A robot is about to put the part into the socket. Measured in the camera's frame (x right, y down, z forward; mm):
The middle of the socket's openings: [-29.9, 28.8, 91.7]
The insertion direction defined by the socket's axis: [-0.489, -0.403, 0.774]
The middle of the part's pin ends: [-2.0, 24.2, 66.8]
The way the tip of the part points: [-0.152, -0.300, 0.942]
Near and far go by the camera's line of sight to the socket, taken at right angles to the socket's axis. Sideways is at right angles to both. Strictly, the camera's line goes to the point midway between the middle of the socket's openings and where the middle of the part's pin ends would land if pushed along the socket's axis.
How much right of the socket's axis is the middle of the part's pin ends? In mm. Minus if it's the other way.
17.8
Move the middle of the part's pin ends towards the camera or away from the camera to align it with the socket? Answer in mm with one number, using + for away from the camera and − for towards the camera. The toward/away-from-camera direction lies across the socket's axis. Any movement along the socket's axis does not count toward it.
11.8
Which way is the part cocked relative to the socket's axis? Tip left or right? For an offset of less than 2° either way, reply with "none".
Right
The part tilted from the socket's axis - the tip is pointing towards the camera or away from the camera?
Away
